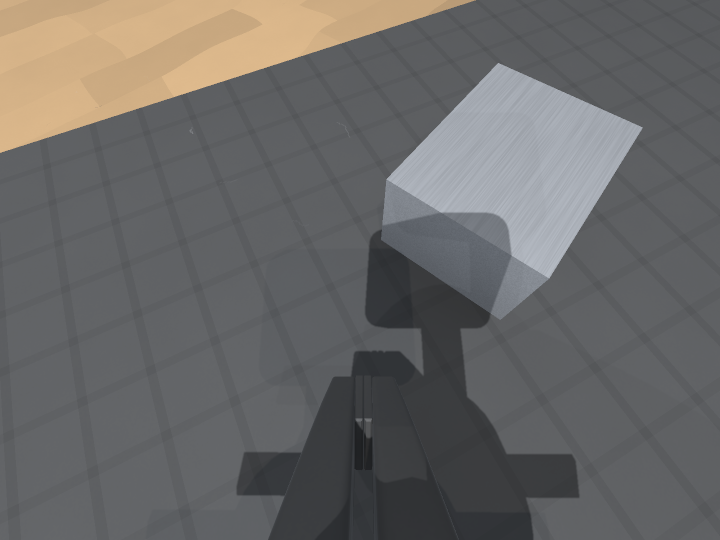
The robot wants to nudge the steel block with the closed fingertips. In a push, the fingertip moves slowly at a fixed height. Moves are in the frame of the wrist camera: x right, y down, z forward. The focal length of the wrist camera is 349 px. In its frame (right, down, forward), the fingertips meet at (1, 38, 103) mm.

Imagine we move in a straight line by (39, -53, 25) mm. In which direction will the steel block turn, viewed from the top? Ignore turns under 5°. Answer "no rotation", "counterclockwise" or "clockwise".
no rotation

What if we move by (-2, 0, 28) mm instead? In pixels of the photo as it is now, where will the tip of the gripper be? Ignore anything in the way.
(357, 370)

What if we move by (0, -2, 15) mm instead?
(363, 376)

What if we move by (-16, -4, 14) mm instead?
(314, 372)

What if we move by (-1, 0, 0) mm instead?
(361, 397)

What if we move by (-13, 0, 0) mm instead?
(320, 398)

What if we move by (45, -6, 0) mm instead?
(516, 378)
